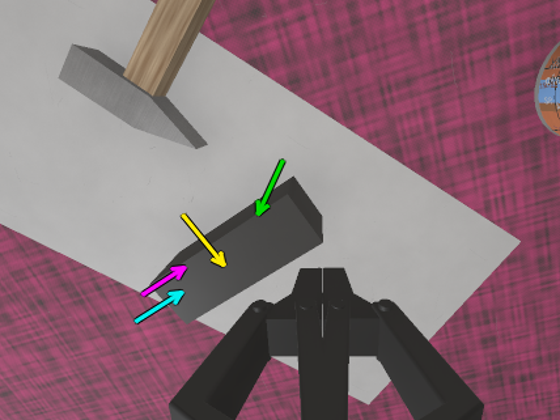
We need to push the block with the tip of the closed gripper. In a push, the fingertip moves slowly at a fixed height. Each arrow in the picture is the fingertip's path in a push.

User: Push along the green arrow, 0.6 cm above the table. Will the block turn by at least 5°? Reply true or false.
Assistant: true
